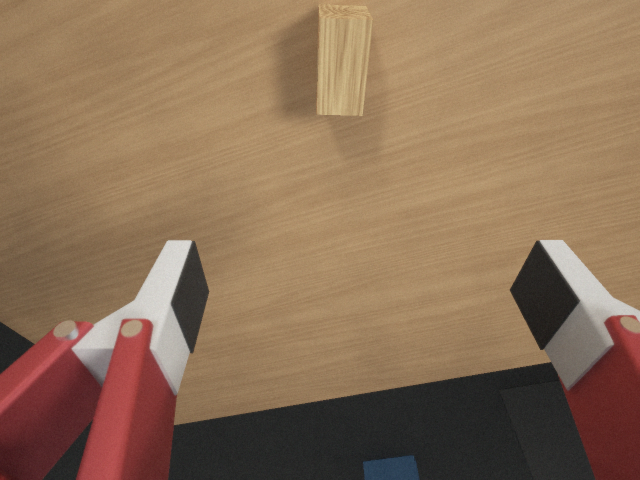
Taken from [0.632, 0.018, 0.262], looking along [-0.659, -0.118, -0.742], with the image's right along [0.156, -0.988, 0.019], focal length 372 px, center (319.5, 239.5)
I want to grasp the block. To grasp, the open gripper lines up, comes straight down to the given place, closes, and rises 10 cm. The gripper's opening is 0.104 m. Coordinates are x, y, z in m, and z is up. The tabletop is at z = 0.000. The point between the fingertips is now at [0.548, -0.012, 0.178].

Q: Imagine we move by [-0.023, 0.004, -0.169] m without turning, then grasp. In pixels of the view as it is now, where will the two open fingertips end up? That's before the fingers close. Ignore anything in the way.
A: [249, 114] and [398, 115]

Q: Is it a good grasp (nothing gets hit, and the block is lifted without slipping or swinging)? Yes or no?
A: No

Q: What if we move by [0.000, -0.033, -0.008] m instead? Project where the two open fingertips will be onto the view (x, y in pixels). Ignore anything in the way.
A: [305, 260] and [599, 259]

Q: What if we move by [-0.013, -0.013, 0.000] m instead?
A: [242, 297] and [535, 295]

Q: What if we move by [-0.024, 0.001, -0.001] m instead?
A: [204, 309] and [485, 307]
